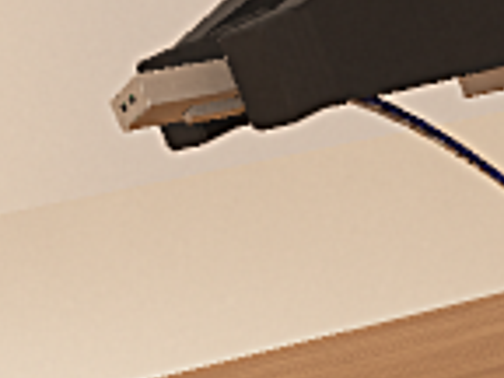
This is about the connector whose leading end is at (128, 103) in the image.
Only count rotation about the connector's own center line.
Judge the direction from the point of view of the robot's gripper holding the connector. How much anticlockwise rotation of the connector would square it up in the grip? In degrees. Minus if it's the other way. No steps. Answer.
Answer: +19
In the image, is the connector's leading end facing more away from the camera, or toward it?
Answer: Toward
